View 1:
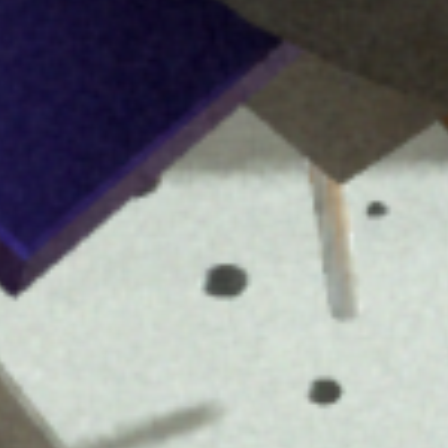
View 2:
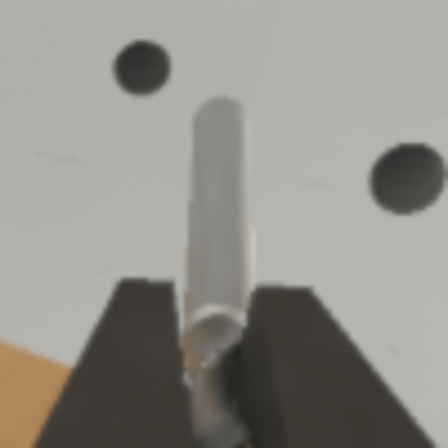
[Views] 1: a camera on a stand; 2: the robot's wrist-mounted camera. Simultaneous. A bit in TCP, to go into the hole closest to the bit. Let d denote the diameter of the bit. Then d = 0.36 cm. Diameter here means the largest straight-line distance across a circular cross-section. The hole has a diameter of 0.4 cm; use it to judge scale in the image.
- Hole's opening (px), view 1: [324, 391]
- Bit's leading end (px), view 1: [346, 310]
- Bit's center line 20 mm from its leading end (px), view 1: [328, 185]
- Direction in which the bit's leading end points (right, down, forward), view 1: [0.06, 0.61, 0.79]
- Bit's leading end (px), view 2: [221, 121]
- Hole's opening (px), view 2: [142, 68]
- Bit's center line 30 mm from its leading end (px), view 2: [217, 355]
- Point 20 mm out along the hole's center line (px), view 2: [163, 194]
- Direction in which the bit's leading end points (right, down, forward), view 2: [0.07, -0.55, 0.83]
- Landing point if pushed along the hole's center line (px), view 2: [208, 70]
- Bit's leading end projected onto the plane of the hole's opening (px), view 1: [348, 366]

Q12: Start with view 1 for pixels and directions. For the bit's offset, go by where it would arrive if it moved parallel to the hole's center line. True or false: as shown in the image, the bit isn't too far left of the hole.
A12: True

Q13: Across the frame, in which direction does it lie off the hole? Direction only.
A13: right

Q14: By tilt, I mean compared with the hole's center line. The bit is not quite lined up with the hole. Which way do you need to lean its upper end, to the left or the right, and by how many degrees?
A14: To the right, 4°

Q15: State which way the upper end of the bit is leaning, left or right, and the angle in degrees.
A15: Left, 4 degrees

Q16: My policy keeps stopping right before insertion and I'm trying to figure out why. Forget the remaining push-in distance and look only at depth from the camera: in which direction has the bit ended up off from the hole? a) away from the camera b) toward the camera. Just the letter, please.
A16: a

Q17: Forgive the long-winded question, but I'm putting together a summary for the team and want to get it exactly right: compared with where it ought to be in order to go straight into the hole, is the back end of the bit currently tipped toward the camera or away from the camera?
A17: Toward

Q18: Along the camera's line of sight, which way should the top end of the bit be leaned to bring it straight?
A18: Away from the camera
